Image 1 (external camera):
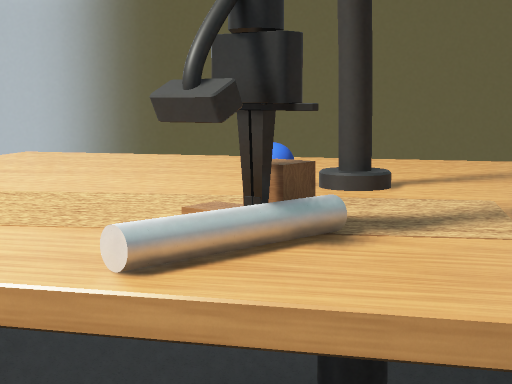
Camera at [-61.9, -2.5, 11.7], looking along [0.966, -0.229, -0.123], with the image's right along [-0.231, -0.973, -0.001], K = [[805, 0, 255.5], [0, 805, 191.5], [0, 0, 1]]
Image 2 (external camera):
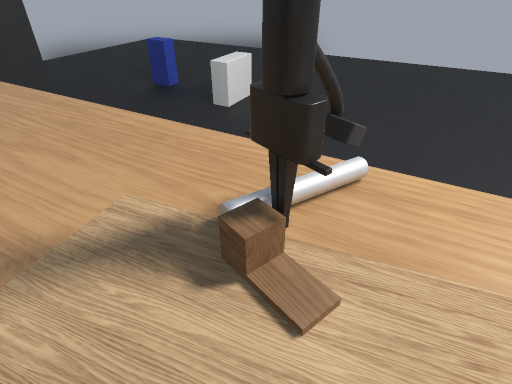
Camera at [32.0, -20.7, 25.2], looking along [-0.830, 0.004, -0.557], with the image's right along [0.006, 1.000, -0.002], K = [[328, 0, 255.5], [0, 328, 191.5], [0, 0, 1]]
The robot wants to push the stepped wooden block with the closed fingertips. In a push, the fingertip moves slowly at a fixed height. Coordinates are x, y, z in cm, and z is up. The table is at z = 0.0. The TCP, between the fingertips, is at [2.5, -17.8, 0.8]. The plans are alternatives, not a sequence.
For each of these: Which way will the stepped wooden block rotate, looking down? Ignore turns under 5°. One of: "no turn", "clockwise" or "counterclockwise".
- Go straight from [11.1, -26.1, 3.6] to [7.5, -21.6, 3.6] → clockwise
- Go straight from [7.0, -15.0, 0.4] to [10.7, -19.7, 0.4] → clockwise
